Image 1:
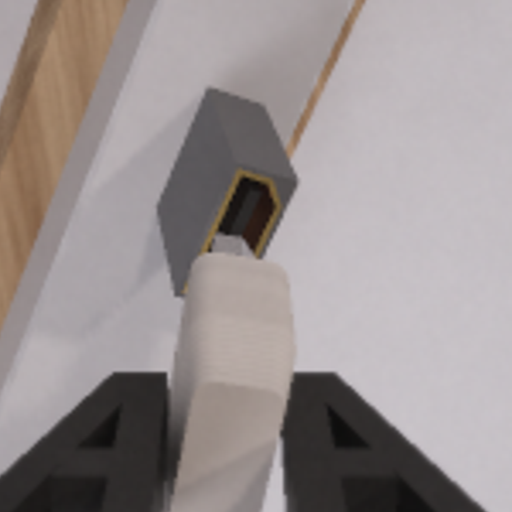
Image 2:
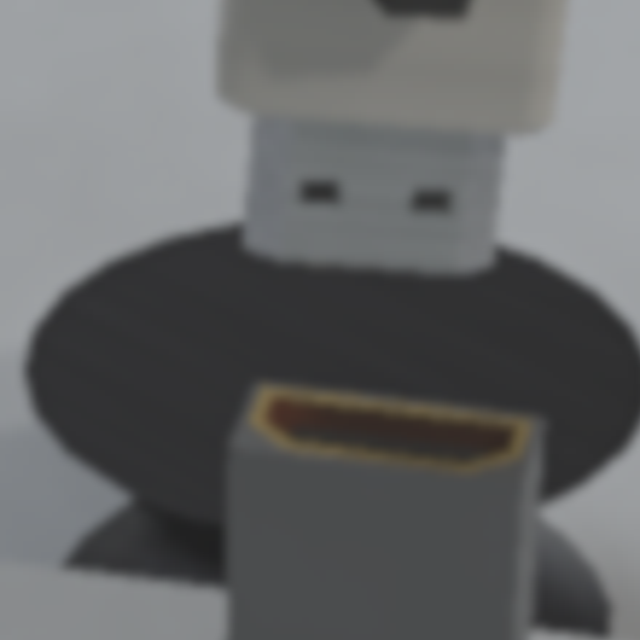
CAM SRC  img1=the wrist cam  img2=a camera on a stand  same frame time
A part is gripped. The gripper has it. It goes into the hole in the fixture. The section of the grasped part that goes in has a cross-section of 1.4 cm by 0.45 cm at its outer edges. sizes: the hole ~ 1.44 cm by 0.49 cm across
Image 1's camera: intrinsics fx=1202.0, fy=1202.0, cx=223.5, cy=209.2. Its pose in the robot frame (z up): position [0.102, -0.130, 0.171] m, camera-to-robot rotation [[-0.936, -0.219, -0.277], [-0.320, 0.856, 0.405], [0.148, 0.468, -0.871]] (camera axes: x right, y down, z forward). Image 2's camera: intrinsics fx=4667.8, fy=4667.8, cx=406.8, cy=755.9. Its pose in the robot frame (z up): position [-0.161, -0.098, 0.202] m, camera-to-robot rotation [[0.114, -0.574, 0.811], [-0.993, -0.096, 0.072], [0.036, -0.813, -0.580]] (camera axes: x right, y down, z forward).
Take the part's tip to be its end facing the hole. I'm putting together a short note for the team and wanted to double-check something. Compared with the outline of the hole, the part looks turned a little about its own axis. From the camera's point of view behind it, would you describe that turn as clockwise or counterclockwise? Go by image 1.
Counterclockwise

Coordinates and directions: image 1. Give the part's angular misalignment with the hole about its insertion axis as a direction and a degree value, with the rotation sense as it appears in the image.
anticlockwise 12.1 deg

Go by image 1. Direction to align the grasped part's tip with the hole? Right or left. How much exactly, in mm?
Right, 3 mm

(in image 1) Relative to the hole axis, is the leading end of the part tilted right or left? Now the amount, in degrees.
Right, 6.9°

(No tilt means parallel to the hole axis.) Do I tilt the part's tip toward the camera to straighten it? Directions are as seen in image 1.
Yes.

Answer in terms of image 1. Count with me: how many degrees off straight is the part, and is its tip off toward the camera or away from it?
7.4 degrees, away from the camera.
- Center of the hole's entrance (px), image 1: (236, 240)
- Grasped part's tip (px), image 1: (224, 299)
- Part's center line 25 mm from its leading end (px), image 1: (225, 444)
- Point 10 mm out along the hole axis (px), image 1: (252, 289)
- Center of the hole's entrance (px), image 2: (387, 432)
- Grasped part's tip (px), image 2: (367, 255)
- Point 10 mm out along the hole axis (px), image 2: (393, 278)
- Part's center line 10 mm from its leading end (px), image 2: (384, 84)
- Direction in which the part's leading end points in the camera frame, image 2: [-0.10, 0.89, 0.44]
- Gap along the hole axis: 10 mm
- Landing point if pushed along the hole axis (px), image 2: (362, 409)
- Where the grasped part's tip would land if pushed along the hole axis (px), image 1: (210, 249)
